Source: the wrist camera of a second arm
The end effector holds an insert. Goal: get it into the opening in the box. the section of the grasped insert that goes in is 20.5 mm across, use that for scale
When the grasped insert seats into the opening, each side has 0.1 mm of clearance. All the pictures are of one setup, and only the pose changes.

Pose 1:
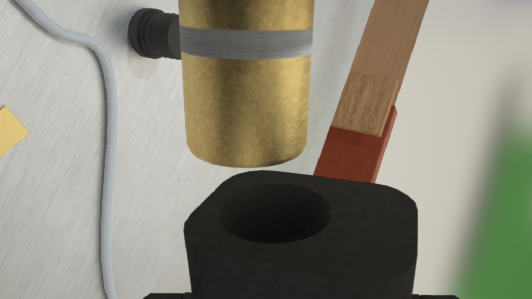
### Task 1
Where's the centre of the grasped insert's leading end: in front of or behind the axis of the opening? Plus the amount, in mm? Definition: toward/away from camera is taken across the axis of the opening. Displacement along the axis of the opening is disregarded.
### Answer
1.4 mm behind
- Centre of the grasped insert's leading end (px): (246, 145)

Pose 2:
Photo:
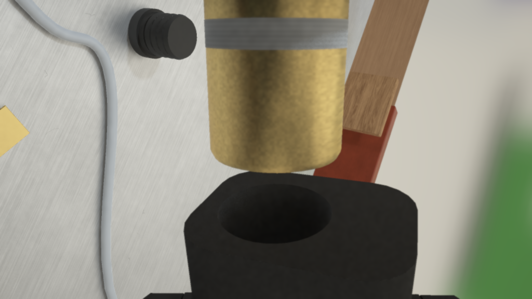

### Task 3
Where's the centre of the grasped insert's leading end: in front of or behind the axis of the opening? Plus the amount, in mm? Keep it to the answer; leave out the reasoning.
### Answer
4.4 mm in front
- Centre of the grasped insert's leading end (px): (275, 151)

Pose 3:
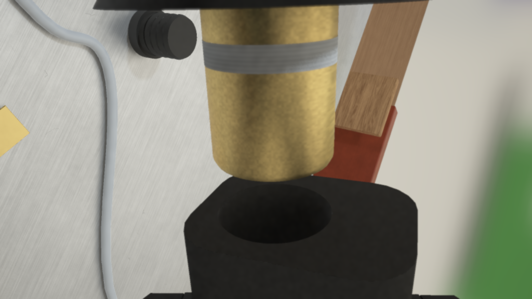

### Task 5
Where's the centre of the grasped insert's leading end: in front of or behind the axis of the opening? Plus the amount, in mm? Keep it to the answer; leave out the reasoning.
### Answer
0.0 mm
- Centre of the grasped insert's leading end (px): (273, 156)

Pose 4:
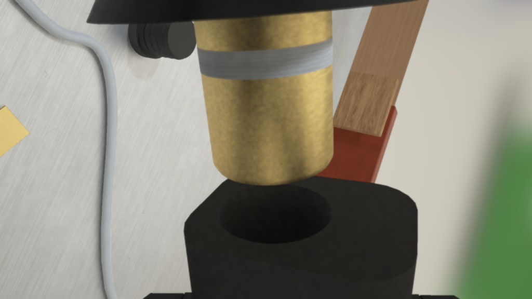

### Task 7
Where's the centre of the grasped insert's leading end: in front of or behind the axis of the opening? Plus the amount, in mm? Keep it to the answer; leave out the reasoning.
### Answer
0.0 mm
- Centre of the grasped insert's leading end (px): (273, 158)
